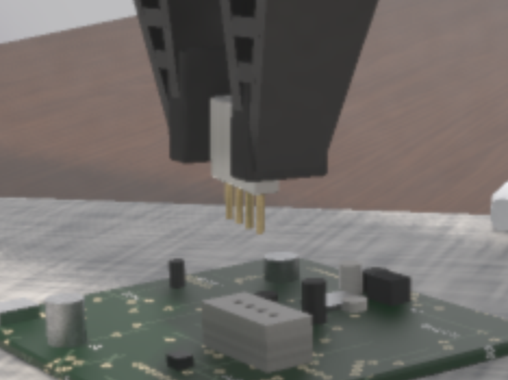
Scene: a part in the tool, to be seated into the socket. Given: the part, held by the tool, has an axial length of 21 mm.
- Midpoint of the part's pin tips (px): [244, 225]
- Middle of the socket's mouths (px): [255, 308]
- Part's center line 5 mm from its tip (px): [244, 196]
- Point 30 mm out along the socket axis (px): [248, 132]
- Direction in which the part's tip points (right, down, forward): [0.03, 0.96, 0.29]
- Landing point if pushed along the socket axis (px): [247, 308]
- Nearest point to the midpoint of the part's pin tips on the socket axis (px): [252, 225]
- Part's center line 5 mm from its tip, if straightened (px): [243, 196]
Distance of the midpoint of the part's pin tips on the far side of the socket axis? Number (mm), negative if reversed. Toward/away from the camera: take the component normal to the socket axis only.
0
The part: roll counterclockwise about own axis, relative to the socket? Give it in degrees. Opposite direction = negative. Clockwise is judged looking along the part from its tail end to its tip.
-5.0
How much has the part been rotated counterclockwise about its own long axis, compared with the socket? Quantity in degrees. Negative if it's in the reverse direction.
-5.0
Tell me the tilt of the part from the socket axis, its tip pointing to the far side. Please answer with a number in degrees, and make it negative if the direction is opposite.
+3.0
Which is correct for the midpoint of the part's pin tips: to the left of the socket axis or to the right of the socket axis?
Left
